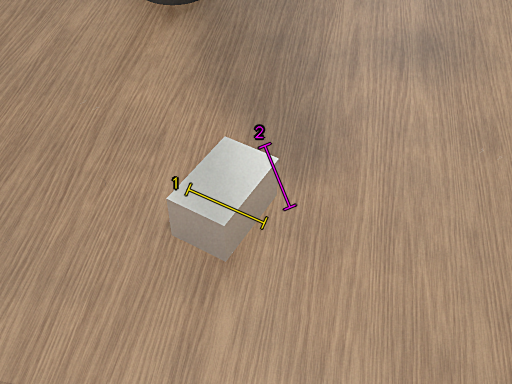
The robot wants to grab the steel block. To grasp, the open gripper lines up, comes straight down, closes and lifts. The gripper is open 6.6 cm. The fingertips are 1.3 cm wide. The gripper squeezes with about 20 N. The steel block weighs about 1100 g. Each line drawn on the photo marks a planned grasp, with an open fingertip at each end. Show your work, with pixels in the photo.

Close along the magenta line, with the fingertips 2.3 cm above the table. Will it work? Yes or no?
Open fingertips: [264, 145] and [289, 207]
Way in: clear.
The fingers overlap it by 1.7 cm from their tips.
They meet a corner or a slope.
That's too steep for friction to hold.
Answer: No
